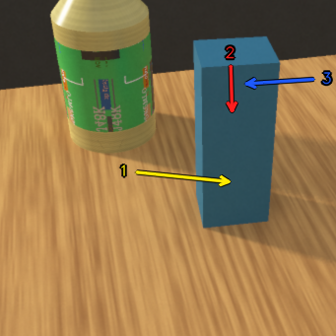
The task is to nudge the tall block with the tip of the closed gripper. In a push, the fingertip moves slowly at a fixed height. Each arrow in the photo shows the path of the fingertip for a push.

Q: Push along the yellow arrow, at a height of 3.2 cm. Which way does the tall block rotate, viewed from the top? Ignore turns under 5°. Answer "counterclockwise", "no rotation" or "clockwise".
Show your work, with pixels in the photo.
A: The push goes from (137, 172) to (228, 181).
In the photo, it goes mostly right.
The center of mass is at (233, 136). Projected to the push's height, it's at (232, 160).
The push's line passes below the center of mass.
Pushing right, below the center of mass, turns it counterclockwise.
Answer: counterclockwise
